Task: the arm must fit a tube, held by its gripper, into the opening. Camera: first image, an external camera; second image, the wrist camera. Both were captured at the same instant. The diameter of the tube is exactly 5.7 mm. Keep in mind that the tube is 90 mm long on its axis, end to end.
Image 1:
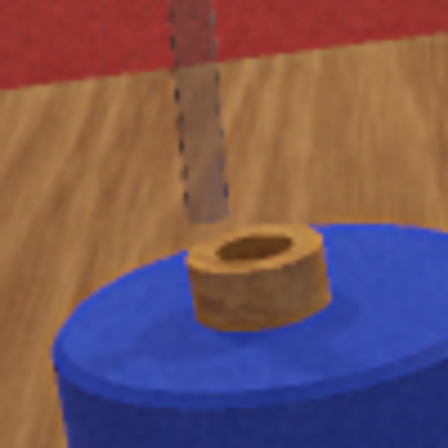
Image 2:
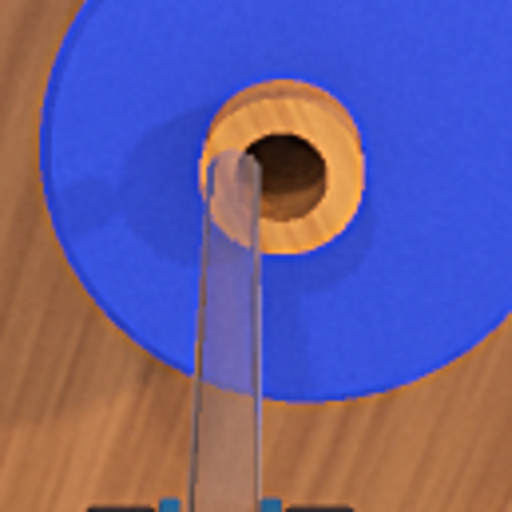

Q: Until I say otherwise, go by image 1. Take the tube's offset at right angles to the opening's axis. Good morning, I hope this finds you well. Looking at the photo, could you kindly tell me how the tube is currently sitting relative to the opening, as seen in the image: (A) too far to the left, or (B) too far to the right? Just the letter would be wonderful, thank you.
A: A

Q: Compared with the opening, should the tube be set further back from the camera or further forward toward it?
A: Further forward

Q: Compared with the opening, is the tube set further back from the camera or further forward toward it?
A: Further back

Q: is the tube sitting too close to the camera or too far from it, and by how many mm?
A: too far from the camera, 0.7 mm

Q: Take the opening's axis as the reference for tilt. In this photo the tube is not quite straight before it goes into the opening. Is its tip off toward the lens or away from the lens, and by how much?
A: Away from the lens, 7°

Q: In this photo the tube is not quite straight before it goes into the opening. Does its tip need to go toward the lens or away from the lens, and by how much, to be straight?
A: Toward the lens, 7°

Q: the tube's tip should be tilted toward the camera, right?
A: yes

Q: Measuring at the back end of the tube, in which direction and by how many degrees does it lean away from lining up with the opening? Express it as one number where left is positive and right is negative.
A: -4°

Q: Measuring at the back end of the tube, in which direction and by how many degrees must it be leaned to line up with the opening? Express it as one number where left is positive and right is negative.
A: +4°

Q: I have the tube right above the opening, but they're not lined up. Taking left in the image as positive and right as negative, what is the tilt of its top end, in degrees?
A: -4°
